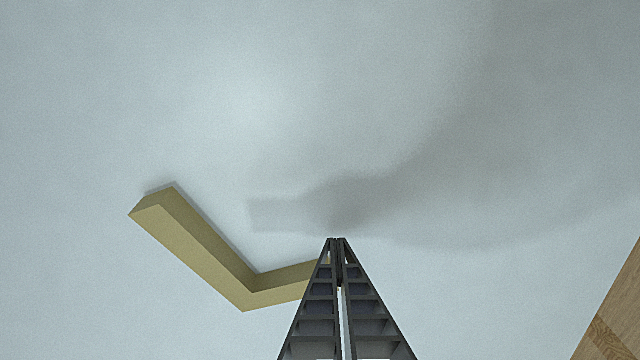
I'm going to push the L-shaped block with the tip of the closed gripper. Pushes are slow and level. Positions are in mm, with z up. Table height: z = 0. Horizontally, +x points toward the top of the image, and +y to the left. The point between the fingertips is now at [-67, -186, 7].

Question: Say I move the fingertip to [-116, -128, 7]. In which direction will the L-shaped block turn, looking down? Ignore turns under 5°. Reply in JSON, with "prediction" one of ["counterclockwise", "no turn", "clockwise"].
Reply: {"prediction": "clockwise"}

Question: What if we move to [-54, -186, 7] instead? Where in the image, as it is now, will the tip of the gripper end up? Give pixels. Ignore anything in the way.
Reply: [336, 224]

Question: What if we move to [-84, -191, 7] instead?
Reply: [343, 262]
